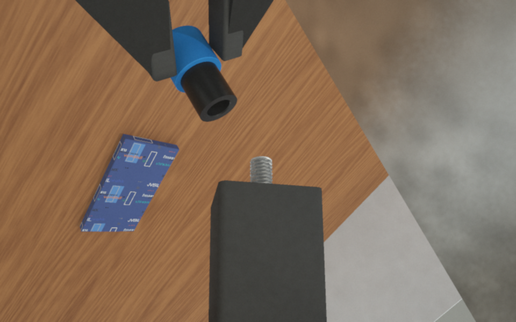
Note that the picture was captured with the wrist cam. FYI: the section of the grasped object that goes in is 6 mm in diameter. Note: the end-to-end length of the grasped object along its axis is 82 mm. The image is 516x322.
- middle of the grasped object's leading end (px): (261, 160)
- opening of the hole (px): (218, 108)
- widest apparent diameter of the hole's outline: 25 px
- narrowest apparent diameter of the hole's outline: 11 px
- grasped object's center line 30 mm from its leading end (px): (261, 278)
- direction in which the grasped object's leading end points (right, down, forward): [0.00, -0.92, 0.40]
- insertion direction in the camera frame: [-0.50, -0.82, 0.26]

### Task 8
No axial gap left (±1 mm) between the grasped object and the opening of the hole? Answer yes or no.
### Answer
no
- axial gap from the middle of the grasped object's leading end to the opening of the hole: 18.2 mm
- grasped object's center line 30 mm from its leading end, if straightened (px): (323, 261)
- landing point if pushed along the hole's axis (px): (228, 107)

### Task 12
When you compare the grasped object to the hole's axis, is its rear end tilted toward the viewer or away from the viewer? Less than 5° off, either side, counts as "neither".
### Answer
toward

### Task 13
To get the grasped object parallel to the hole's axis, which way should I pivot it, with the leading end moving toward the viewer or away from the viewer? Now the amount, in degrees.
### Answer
toward, 12°

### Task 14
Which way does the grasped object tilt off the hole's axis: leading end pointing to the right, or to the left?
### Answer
right

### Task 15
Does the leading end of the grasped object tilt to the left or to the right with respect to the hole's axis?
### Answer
right

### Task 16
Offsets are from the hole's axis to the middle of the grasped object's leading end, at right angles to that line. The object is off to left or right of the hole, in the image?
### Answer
Right

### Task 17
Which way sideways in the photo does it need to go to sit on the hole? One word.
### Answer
left

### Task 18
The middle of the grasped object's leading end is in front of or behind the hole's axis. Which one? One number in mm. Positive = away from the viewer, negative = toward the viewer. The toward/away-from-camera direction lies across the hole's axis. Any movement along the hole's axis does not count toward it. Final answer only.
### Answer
2.3

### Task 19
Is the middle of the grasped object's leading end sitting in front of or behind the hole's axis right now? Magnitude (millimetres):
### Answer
behind, 2.3 mm
